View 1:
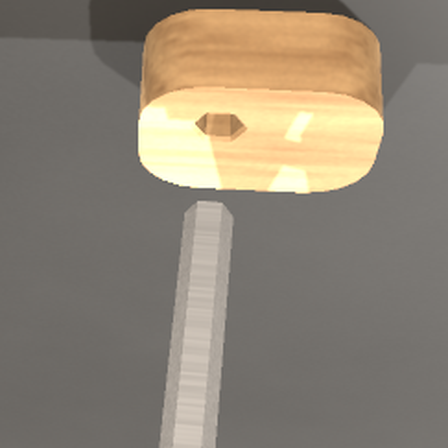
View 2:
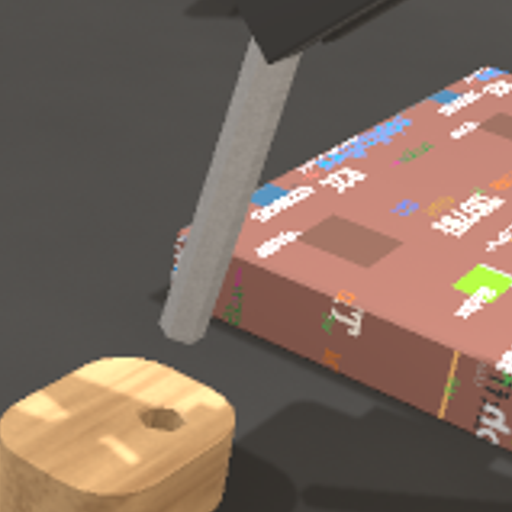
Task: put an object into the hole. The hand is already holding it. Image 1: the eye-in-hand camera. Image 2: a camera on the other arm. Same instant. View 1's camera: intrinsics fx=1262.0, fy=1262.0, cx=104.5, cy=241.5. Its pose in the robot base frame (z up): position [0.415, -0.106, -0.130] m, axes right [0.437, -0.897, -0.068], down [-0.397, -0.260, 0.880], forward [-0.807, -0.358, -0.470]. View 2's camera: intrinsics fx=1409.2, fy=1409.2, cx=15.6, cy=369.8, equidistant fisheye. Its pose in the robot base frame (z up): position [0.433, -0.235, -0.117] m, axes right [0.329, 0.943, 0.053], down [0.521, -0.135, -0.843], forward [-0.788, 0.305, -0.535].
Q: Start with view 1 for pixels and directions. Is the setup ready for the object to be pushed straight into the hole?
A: Not yet. Swing the object's rear end 2.6° right and 9.7° away from the camera, pivoting on its tip. Move the object 0.8 mm right. Then push it straight in.
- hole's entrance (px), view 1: (218, 127)
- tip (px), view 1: (209, 212)
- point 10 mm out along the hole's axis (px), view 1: (216, 201)
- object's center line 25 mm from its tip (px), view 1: (191, 405)
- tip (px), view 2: (180, 332)
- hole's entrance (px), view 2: (163, 416)
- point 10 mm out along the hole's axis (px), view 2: (172, 346)
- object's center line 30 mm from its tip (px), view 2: (256, 107)
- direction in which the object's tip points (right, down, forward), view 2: [-0.21, 0.78, 0.59]
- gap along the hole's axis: 11.7 mm
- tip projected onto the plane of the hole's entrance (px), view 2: (169, 415)
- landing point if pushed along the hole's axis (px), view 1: (212, 125)
